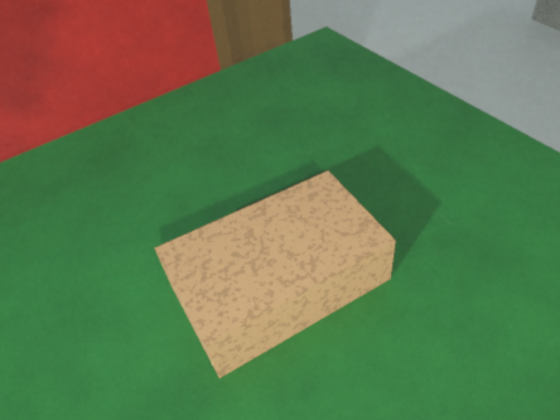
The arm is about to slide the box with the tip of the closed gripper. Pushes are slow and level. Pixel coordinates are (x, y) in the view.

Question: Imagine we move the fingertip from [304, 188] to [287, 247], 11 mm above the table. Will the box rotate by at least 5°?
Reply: Yes.
